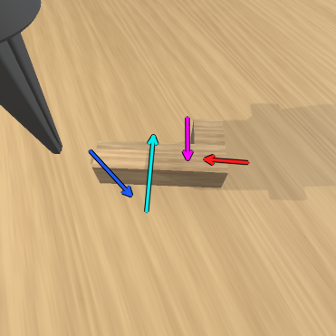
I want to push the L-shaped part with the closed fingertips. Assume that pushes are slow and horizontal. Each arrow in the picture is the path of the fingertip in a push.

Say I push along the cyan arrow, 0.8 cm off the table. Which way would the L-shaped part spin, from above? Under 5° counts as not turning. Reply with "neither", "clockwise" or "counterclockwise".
clockwise
